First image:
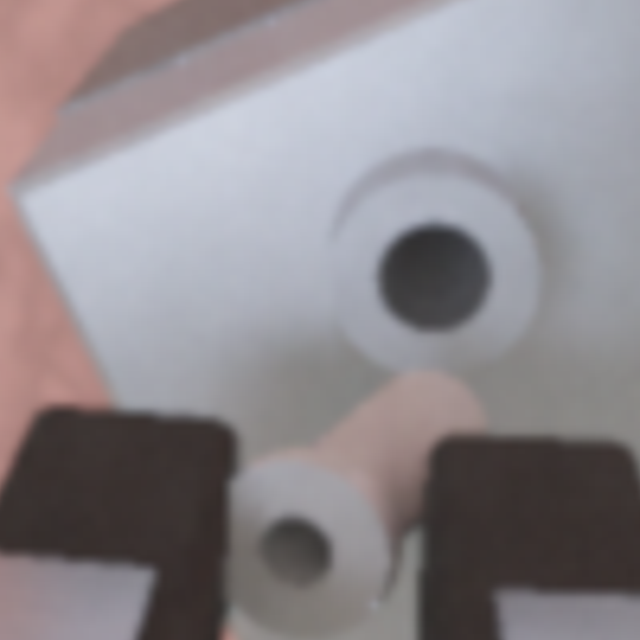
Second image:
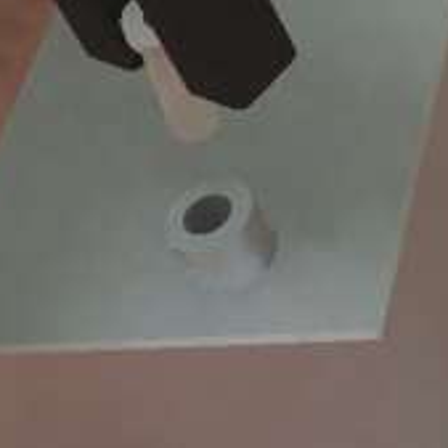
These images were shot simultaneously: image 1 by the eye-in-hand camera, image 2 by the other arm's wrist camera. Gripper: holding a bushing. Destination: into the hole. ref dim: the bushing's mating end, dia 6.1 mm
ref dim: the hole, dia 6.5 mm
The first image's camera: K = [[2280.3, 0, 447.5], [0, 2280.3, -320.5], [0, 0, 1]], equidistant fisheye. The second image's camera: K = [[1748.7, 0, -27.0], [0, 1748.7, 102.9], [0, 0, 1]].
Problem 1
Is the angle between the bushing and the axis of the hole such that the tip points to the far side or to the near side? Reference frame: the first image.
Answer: far side
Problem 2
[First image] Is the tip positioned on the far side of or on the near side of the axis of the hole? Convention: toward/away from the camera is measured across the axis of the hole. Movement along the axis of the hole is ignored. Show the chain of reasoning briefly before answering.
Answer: The first image: tip at (428, 427), hole at (434, 277)
The second image: tip at (194, 120), hole at (207, 214)
Let g be the gap along the axis, d the offset away from the first image's camera, and s the offset to the right in the first image
s ≈ -1.0 mm
In the first image it looks 7.7 mm out along the axis: 0.24 g + 0.97 d + 0.01 s = 7.7
In the second image it looks 10.3 mm out along the axis: 0.76 g + 0.35 d + 0.55 s = 10.3
Solving: g = 12.0 mm, d = 5.0 mm
Answer: far side
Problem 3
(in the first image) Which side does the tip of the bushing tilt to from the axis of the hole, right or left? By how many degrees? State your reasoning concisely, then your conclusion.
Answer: Tip at (428, 427)
20 mm back along its center line: (299, 548)
If it were straight, that would be at (438, 567)
The difference has a component of 137.3 px left
At about 23.37 px/mm, that's 137.3 / 23.37 = 5.9 mm
Its tail end leans asin(5.9 / 20) = 17° that way, so its tip points right
Answer: right, 17°
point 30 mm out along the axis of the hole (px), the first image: (450, 443)
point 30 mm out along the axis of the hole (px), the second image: (99, 42)
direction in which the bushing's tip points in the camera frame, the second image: [0.30, 0.57, 0.76]
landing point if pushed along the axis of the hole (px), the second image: (234, 186)
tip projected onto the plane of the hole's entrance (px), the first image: (424, 363)
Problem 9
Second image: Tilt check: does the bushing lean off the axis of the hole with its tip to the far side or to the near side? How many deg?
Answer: far side, 16°
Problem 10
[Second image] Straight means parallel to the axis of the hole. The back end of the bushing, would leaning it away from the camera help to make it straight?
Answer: Yes
